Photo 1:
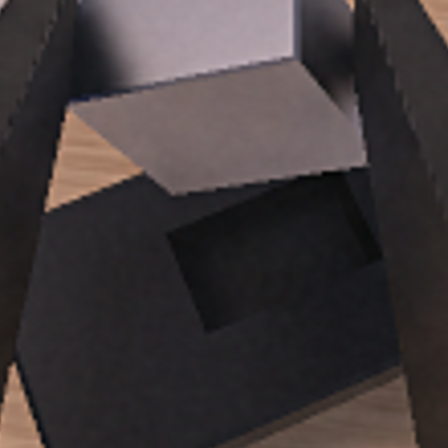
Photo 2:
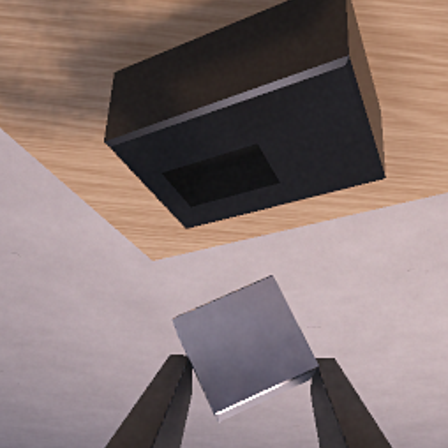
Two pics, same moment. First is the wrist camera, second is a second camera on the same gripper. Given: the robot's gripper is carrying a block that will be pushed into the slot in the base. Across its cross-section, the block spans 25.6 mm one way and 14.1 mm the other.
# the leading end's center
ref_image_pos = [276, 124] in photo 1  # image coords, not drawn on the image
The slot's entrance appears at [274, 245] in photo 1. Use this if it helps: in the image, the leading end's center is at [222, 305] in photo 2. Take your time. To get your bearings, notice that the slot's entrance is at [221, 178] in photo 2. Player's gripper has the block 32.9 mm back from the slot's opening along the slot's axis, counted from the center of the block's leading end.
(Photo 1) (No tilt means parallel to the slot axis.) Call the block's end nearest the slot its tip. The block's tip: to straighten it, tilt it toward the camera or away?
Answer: Away, by 2°.

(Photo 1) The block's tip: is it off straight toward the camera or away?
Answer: Toward, by 2°.

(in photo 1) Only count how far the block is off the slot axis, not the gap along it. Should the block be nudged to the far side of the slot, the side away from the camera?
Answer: No

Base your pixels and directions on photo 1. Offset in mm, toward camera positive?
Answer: -5.5 mm

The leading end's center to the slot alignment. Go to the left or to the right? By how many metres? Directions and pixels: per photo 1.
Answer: 0.0027 m right

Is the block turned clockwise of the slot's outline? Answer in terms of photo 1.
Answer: Yes.

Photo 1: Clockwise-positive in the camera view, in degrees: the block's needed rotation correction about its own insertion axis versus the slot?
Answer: -24°

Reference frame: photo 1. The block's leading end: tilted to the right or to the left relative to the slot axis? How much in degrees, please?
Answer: 28° right

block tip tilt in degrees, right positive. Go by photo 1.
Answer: 28
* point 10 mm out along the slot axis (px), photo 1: [278, 226]
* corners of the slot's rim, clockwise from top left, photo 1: [164, 233], [337, 161], [384, 258], [206, 334]
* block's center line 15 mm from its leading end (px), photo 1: [220, 63]
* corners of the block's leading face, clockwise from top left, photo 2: [172, 317], [270, 275], [267, 295], [178, 334]
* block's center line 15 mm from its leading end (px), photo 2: [249, 360]
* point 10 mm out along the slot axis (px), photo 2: [219, 211]
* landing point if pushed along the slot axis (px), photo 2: [228, 193]
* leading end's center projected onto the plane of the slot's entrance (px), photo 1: [262, 202]
